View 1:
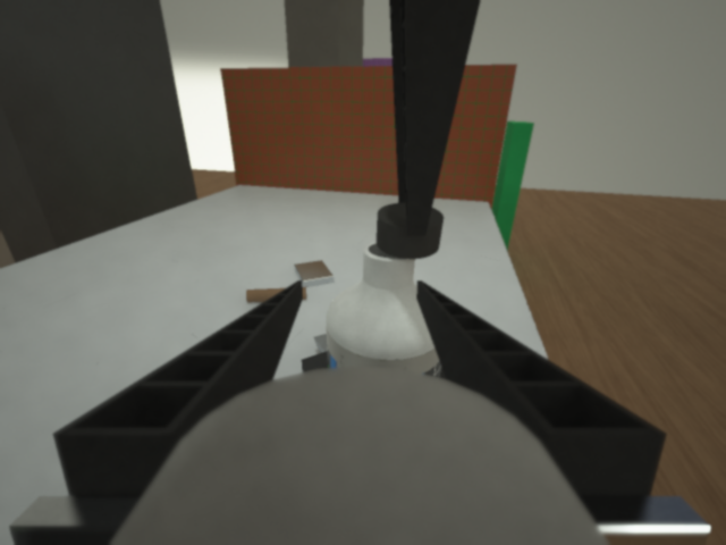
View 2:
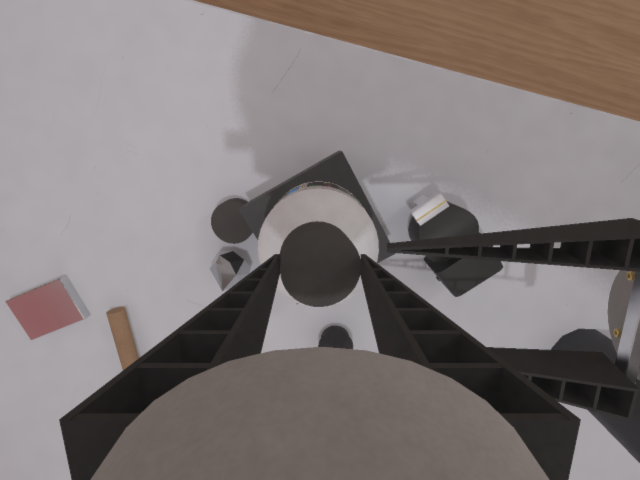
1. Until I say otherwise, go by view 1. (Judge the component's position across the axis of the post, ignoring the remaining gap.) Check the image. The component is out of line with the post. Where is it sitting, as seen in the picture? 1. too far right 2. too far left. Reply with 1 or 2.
1
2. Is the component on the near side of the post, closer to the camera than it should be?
No
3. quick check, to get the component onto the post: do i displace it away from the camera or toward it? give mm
toward the camera, 1.9 mm
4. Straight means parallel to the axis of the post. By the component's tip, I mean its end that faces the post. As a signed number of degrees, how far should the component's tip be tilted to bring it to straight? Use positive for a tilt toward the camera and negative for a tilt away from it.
+7°
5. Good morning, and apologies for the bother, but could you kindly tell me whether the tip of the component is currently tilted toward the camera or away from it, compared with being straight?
Away
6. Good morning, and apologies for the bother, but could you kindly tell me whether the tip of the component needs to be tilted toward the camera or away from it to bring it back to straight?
Toward
